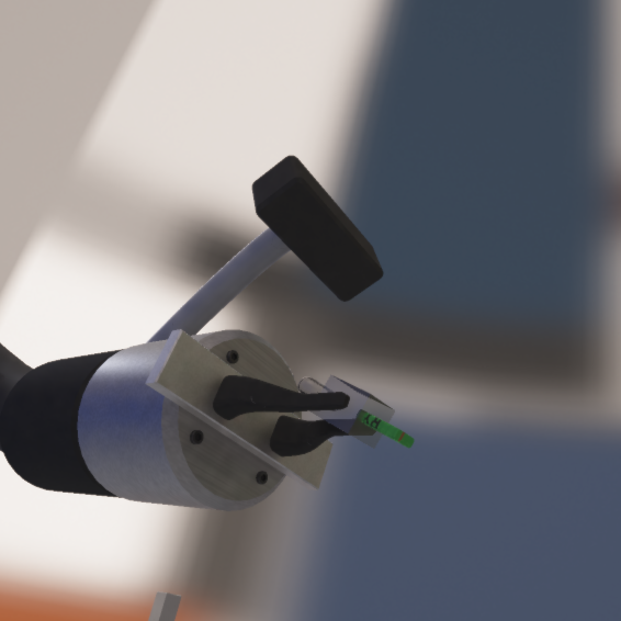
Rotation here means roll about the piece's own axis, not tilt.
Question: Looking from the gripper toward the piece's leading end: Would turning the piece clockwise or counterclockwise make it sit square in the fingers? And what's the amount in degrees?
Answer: counterclockwise, 6°
